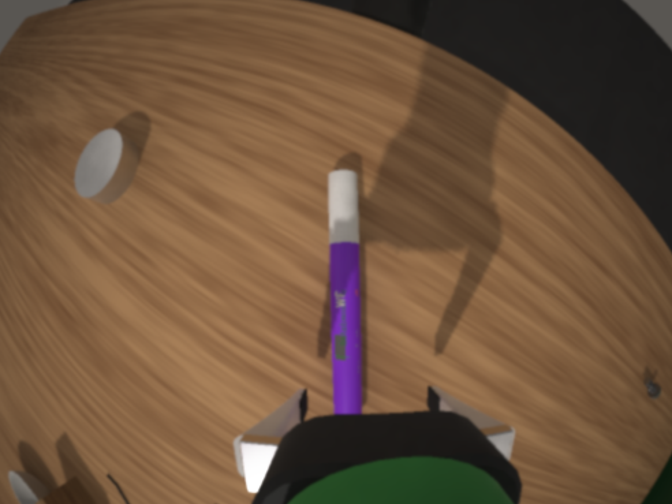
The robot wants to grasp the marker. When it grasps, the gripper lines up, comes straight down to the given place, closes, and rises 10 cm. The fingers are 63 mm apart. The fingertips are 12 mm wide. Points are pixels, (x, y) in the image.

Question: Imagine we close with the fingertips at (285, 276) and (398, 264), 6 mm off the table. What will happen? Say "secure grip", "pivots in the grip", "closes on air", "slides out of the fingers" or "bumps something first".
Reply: secure grip
